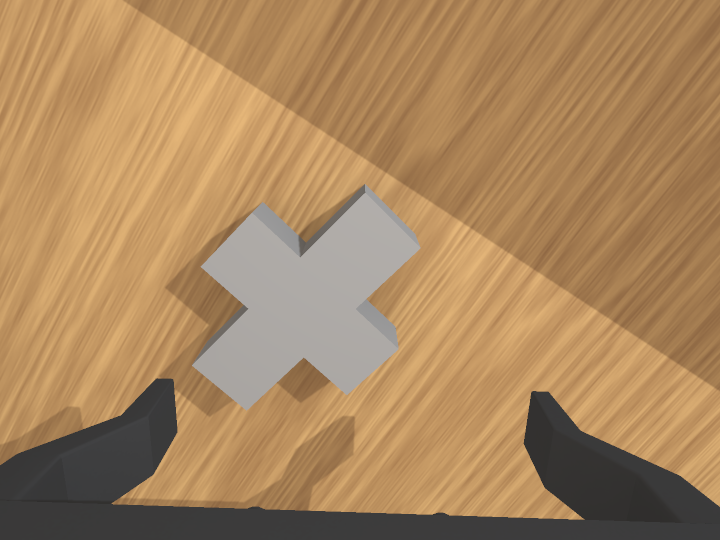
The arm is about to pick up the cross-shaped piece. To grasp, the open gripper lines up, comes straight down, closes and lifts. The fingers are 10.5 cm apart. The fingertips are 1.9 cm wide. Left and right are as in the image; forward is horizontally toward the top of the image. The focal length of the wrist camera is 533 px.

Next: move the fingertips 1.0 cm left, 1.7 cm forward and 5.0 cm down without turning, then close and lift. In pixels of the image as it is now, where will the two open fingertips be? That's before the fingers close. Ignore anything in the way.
[188, 294] and [466, 304]

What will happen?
It's held firmly, and lifts cleanly.

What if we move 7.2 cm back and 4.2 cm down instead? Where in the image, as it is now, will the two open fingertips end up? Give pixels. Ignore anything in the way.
[227, 502] and [481, 511]
